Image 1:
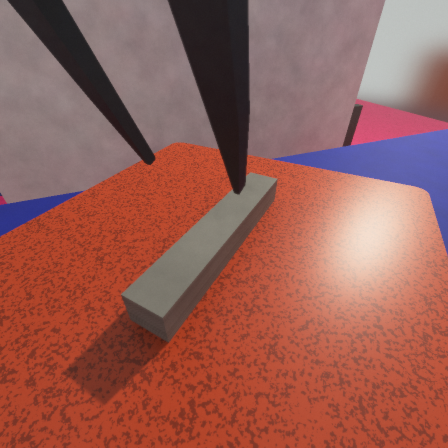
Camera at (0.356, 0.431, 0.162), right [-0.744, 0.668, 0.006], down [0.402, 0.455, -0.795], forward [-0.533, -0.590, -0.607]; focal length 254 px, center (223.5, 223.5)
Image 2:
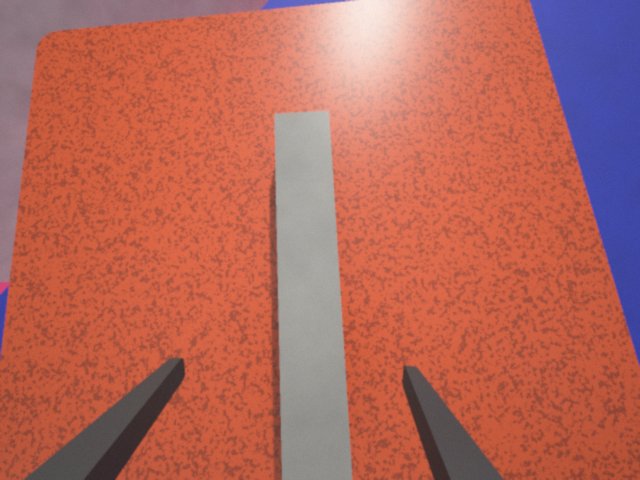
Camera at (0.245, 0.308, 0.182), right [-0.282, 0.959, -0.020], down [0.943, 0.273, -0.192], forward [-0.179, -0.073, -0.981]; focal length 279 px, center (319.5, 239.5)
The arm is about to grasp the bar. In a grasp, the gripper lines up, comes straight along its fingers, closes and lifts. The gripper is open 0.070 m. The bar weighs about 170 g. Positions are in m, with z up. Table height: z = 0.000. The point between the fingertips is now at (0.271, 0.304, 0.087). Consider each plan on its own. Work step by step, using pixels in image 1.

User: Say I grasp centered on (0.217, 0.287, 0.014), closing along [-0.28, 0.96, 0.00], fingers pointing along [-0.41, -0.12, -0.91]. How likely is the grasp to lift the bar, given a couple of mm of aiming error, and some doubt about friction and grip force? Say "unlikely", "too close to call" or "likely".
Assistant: Open fingertips: (201, 209) and (263, 232)
Their height above the table: 0.014 m
Way in: clear.
The fingers overlap it by 0.018 m from their tips.
Width at the pads: 0.034 m
Once gripped, the pads press on it head-on.
Weight: about 170 g
Center of mass: (221, 232)
The pads can hold that.
Answer: likely

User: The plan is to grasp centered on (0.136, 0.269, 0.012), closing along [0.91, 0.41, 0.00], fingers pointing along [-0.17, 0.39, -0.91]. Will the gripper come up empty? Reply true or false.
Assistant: Open fingertips: (261, 202) and (277, 175)
Their height above the table: 0.012 m
Way in: a finger hits the bar at (253, 187).
Answer: true

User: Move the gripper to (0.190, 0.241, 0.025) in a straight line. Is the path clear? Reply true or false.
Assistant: Path of the gripper's tip: (191, 174) to (220, 184)
Height above the table: 0.087 m to 0.025 m
After 0.111 m, a finger hits the bar at (246, 195).
Answer: false

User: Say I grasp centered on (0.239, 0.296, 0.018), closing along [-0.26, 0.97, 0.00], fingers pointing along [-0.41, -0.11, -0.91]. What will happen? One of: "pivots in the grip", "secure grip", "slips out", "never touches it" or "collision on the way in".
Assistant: Open fingertips: (189, 218) and (254, 245)
Their height above the table: 0.018 m
Way in: clear.
The fingers overlap it by 0.014 m from their tips.
Width at the pads: 0.034 m
Once gripped, the pads press on it about 5° from head-on.
Weight: about 170 g
Center of mass: (221, 232)
The pads can hold that.
Answer: secure grip

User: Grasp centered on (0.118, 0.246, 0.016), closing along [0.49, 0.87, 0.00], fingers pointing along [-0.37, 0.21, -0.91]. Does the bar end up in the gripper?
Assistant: Open fingertips: (257, 162) and (275, 187)
Their height above the table: 0.016 m
Way in: a finger hits the bar at (269, 178).
Answer: No

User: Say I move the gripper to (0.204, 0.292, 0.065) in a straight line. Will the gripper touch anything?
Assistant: Path of the gripper's tip: (191, 174) to (247, 170)
Height above the table: 0.087 m to 0.065 m
Nothing is in the way.
Answer: No

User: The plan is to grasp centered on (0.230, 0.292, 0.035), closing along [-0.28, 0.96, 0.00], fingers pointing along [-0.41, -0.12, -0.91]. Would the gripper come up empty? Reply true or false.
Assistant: Open fingertips: (193, 198) and (260, 222)
Their height above the table: 0.035 m
Way in: clear.
Between the pads: nothing. They close 0.005 m short of it.
Answer: true

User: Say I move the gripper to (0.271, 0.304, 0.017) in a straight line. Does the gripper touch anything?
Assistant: Path of the gripper's tip: (191, 174) to (197, 252)
Height above the table: 0.087 m to 0.017 m
Nothing is in the way.
Answer: No
